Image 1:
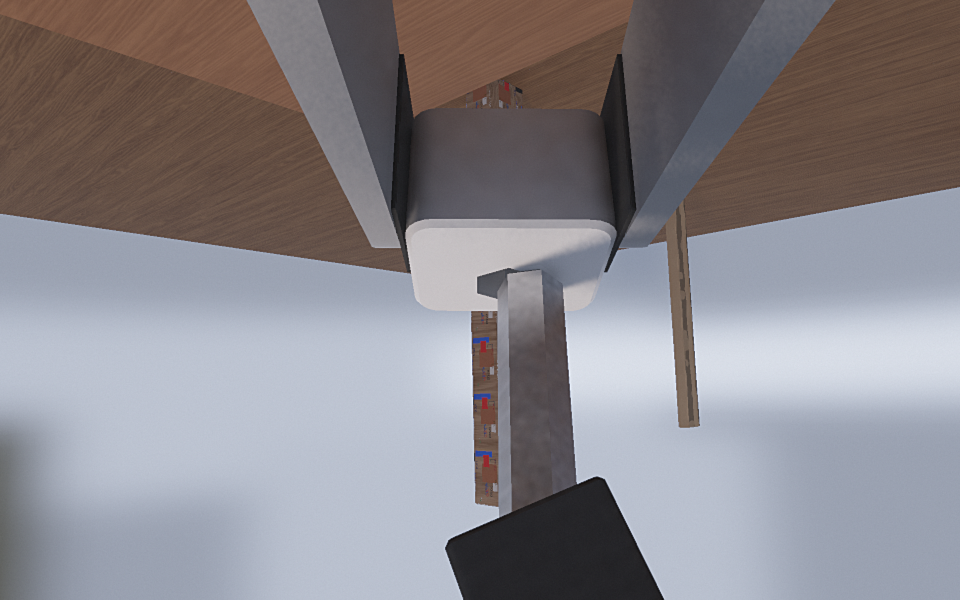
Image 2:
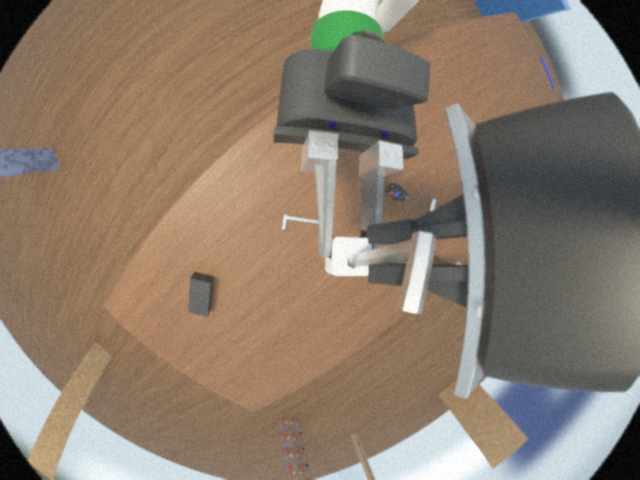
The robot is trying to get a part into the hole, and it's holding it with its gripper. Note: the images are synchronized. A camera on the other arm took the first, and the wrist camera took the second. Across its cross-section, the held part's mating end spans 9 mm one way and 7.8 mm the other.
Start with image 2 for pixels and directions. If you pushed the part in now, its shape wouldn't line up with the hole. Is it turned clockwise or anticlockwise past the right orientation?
It's turned clockwise past it.
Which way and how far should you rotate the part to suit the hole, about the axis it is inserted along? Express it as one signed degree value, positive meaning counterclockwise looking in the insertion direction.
+15.7°
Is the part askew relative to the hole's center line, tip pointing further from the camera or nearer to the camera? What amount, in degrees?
0.9° further
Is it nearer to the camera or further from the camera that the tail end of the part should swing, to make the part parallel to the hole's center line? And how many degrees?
0.9° further
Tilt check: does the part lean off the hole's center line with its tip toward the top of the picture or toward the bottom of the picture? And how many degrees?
4.9° down
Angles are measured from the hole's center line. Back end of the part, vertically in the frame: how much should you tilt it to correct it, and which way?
4.9°, down
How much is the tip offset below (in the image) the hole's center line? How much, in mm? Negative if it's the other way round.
-1.1
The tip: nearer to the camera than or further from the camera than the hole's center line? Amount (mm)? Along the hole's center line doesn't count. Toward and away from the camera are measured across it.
2.9 mm further
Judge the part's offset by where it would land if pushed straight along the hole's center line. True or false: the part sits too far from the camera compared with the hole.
True
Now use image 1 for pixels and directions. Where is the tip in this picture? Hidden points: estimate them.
(529, 284)
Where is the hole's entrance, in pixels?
(507, 285)
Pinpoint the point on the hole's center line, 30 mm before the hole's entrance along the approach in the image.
(512, 510)
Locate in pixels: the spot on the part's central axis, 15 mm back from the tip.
(533, 385)
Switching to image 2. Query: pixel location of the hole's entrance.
(353, 261)
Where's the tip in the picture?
(358, 260)
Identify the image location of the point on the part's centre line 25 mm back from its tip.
(375, 256)
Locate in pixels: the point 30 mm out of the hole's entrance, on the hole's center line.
(374, 263)
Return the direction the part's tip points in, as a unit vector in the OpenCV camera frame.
[-0.18, 0.13, 0.98]
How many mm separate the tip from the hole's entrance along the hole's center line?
0.4 mm
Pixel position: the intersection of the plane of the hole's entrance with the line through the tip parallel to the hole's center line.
(357, 260)
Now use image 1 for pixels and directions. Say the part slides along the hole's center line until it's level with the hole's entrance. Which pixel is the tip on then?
(529, 281)
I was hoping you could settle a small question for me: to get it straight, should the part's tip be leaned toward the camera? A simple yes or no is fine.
Yes
